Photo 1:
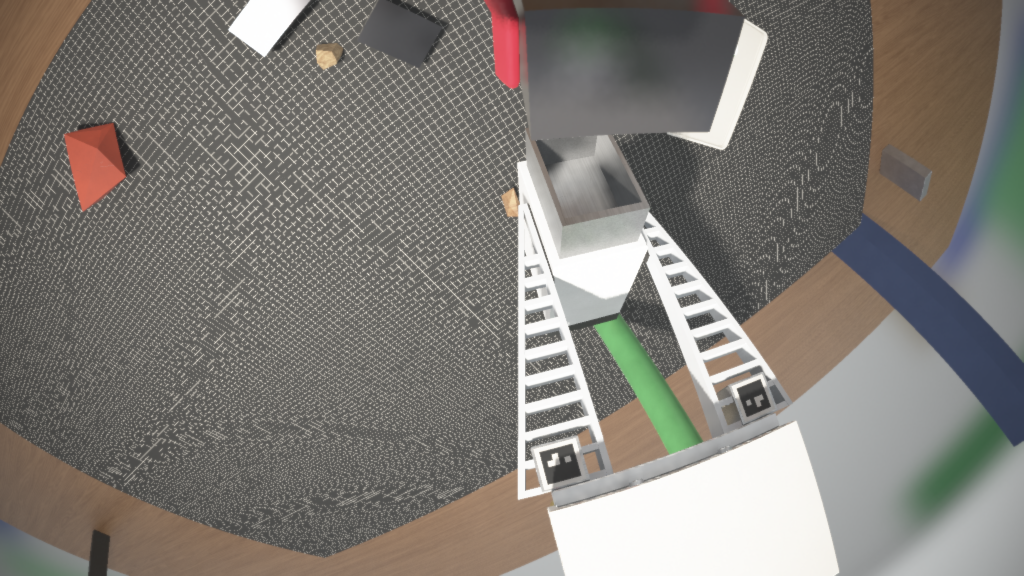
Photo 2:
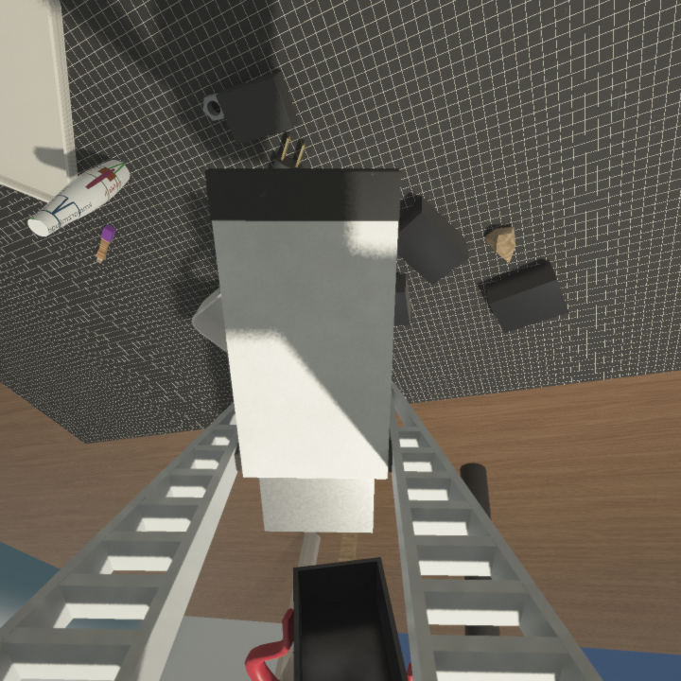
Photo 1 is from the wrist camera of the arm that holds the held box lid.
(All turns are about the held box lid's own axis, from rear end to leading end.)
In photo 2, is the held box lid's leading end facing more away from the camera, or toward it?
Toward
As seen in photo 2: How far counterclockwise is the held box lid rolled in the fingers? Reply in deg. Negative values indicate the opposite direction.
30
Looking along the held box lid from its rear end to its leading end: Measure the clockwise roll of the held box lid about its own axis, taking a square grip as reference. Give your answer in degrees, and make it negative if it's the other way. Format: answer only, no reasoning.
30
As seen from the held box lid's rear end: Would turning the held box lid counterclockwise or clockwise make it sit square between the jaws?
Counterclockwise
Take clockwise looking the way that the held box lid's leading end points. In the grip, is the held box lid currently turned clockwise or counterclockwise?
Clockwise
